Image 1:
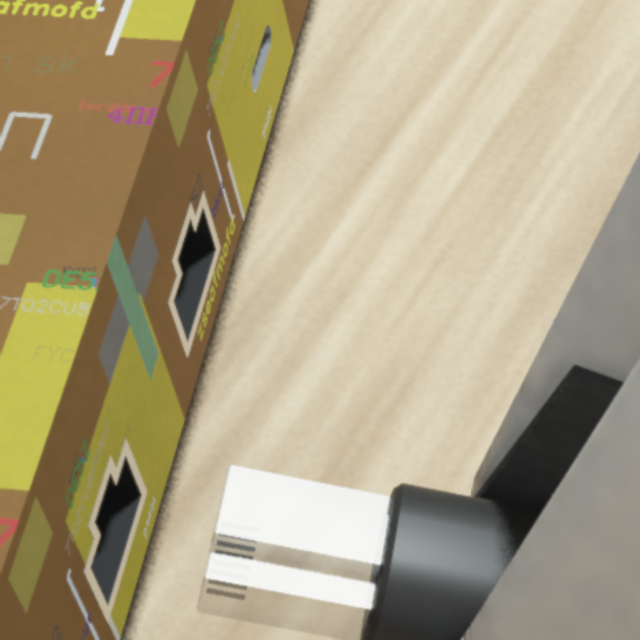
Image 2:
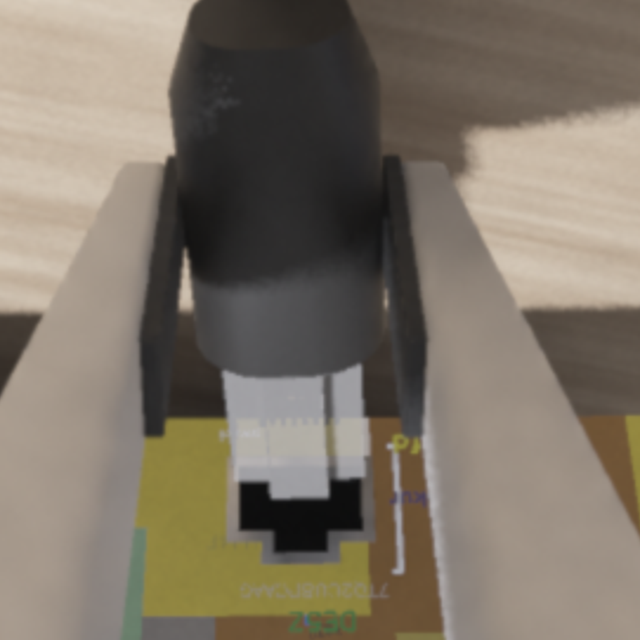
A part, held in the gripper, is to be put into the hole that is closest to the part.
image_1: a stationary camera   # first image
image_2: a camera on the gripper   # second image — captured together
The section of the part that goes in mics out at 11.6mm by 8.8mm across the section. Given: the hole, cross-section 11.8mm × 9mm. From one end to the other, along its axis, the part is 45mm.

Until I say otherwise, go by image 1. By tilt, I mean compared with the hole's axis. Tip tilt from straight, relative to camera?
16° toward the camera.

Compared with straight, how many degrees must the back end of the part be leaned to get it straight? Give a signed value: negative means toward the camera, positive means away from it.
-16°

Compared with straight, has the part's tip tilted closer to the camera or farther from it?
Closer to the camera.

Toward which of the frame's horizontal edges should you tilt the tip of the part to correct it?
Toward the bottom edge

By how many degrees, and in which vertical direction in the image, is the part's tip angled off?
6° up
